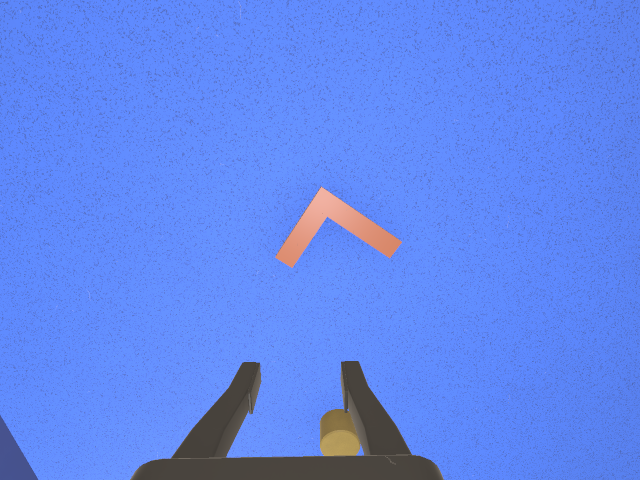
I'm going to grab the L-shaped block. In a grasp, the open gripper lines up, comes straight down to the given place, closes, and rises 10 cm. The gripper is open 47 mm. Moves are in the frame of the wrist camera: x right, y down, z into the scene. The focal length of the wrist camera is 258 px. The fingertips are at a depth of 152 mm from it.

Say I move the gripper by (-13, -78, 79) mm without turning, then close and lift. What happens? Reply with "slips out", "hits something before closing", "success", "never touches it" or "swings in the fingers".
success

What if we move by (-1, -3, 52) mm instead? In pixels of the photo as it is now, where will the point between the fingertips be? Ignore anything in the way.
(304, 333)

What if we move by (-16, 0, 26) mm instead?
(281, 351)

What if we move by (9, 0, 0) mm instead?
(316, 371)

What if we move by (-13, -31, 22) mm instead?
(283, 308)

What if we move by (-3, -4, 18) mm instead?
(299, 350)

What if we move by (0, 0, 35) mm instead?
(304, 346)

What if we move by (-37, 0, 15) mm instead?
(246, 359)

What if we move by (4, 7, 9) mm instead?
(308, 375)
